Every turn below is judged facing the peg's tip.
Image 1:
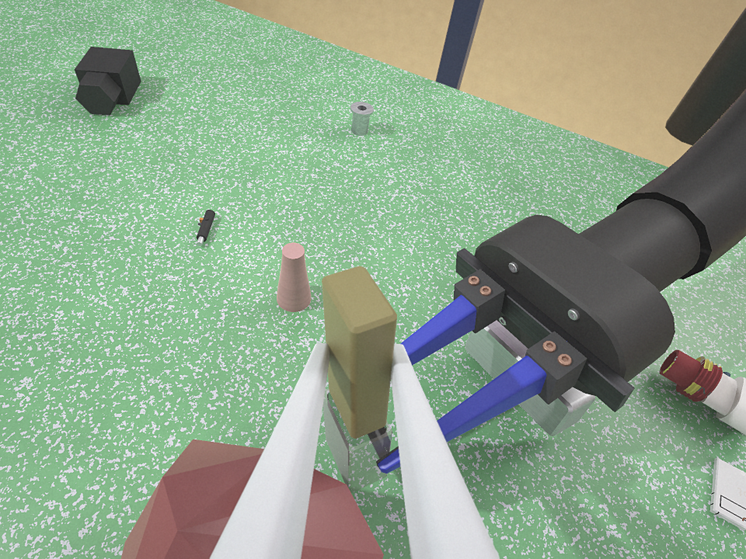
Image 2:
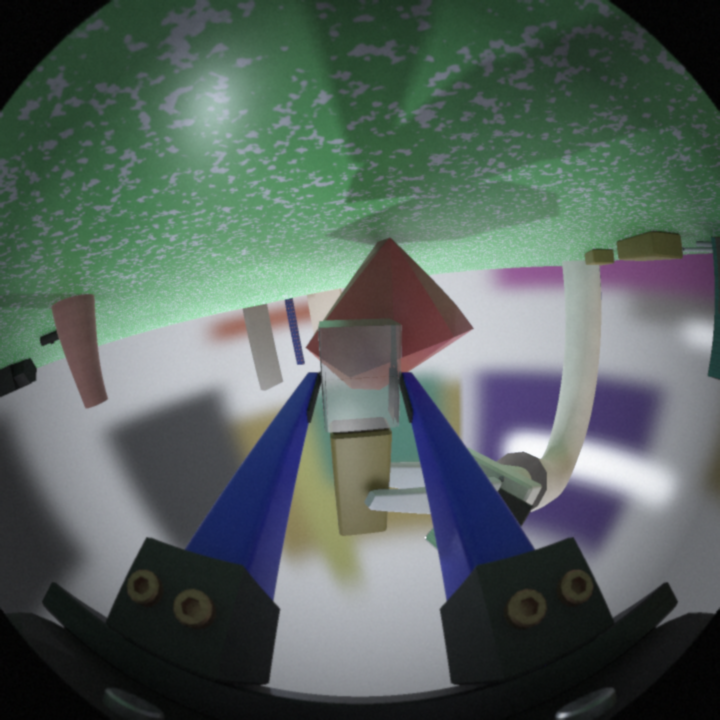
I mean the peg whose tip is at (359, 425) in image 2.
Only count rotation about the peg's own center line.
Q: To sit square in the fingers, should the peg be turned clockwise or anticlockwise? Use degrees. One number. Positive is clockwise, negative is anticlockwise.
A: -25
